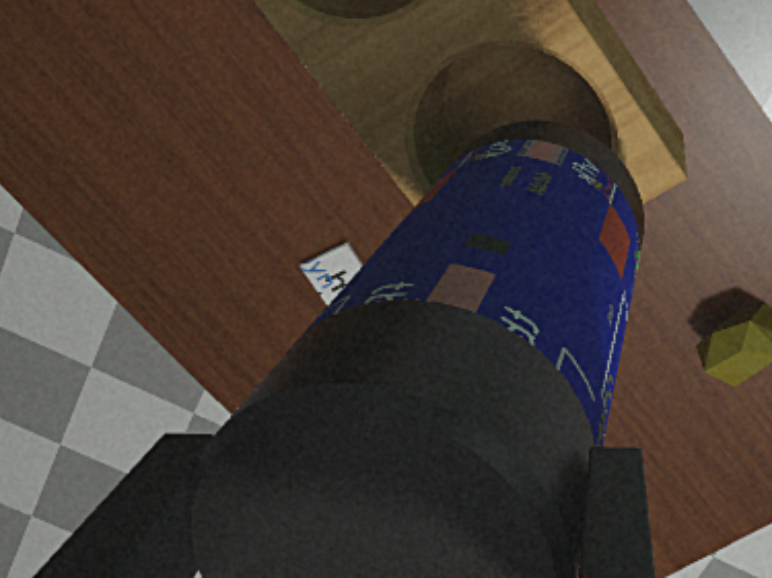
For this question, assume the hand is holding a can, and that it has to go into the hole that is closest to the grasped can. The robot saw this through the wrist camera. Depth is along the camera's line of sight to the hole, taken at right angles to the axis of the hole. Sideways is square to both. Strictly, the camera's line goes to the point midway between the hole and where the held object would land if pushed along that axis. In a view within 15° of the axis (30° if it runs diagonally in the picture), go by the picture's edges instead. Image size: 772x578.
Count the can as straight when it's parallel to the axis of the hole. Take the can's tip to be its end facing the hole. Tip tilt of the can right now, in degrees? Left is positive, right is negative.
-4°
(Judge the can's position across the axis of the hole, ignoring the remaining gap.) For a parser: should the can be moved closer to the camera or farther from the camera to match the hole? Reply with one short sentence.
It should be moved closer to the camera.
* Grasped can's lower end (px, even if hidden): [543, 214]
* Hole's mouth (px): [511, 144]
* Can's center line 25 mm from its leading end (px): [521, 260]
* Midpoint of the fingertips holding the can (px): [405, 485]
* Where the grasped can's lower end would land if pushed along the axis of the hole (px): [551, 188]
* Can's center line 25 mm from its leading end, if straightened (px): [529, 262]
